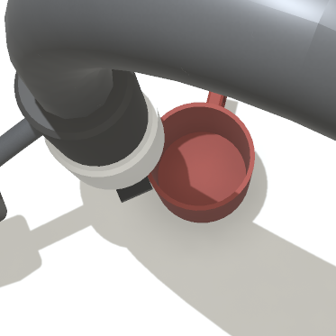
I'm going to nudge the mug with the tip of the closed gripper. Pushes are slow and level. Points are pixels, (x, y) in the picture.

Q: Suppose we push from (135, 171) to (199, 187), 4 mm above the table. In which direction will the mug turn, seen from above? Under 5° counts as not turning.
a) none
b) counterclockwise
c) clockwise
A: b
